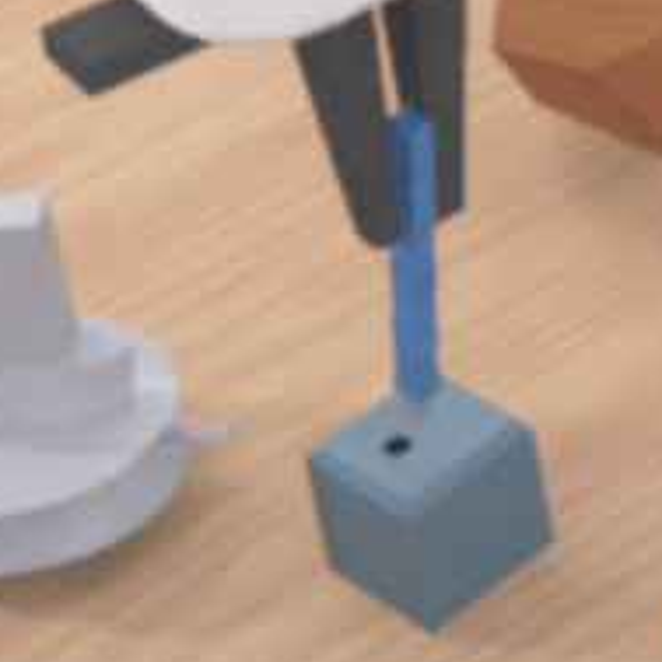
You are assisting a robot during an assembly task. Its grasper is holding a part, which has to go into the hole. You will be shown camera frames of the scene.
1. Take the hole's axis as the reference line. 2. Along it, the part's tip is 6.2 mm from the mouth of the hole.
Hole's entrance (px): (397, 446)
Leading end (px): (417, 417)
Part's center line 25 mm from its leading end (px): (413, 292)
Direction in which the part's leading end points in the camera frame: [0.01, 0.86, 0.50]
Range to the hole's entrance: 66.9 cm
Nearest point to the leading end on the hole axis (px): (391, 415)
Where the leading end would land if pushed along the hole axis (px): (423, 447)
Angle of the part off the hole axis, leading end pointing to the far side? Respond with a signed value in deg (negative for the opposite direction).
+3
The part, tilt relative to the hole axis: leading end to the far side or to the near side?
Far side
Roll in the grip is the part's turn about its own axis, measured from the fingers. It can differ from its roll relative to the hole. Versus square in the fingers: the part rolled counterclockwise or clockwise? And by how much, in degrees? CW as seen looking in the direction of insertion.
Unclear from this view: probably between 14 deg clockwise and 34 deg counterclockwise. A closer look or another angle would help.
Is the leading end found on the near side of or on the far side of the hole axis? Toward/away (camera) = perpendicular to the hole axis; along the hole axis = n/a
Near side
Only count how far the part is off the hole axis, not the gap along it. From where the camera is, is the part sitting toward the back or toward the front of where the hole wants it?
front
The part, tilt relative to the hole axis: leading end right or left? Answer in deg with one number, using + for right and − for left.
-7
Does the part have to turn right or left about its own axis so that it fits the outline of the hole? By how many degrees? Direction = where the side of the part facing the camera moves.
Hard to tell from this view: somewhere between 12 deg left and 36 deg right. A closer look or another angle would help.
